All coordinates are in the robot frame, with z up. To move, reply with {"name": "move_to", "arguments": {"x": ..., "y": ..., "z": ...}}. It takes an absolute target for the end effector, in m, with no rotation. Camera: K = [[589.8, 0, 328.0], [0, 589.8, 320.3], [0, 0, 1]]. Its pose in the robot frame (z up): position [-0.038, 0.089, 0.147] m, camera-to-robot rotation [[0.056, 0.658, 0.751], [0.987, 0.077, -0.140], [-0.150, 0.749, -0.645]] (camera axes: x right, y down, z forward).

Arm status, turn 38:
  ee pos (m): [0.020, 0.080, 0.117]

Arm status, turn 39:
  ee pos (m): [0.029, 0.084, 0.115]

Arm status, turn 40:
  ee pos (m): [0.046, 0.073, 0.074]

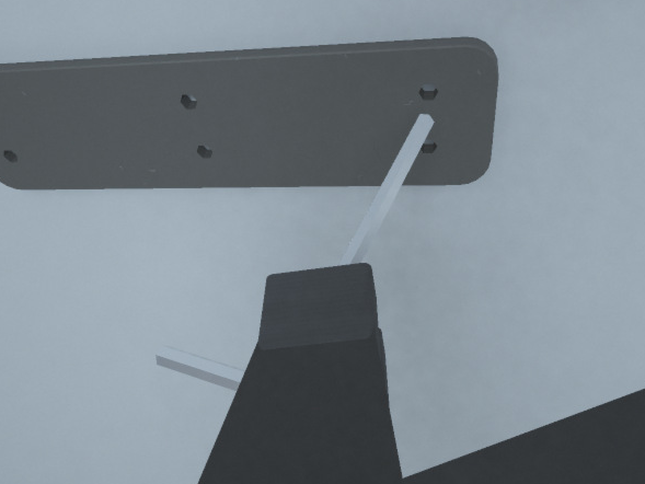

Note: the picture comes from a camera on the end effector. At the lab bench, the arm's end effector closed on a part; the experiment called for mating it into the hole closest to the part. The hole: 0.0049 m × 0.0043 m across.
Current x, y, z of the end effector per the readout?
[0.046, 0.073, 0.074]
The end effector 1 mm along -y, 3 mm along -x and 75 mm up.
{"name": "move_to", "arguments": {"x": 0.043, "y": 0.072, "z": 0.149}}
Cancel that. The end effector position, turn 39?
[0.029, 0.084, 0.115]
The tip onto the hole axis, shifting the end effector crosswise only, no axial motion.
{"name": "move_to", "arguments": {"x": 0.047, "y": 0.073, "z": 0.074}}
